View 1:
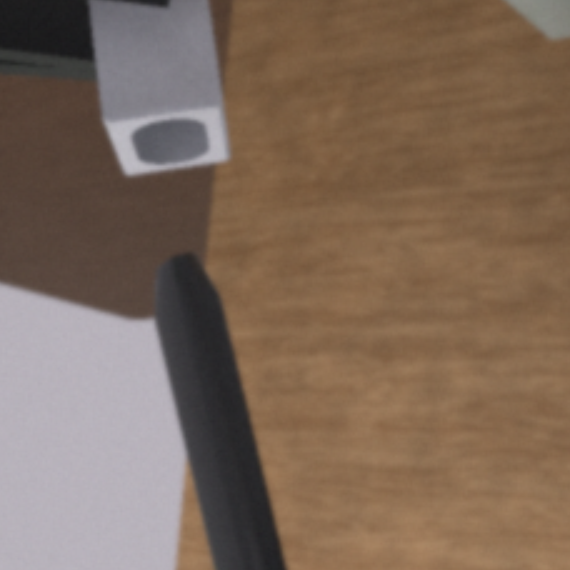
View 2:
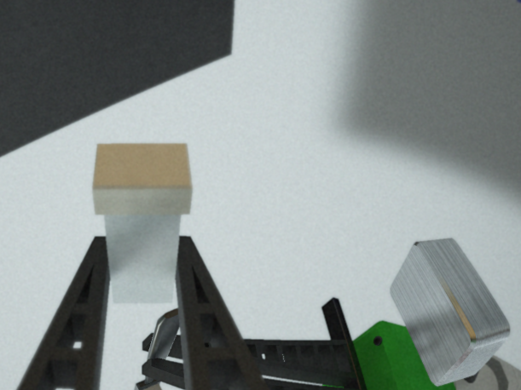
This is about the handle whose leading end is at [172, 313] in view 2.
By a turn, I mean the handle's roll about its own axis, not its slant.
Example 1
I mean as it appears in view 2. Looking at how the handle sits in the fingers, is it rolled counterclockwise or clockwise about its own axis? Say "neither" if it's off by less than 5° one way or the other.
Counterclockwise
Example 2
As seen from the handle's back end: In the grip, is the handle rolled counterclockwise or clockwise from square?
Clockwise
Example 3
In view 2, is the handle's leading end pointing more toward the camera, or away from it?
Toward
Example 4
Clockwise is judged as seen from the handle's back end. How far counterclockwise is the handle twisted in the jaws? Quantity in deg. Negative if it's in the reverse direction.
-27
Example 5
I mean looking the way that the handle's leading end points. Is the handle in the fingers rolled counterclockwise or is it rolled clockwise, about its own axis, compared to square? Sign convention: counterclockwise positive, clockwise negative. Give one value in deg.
-27
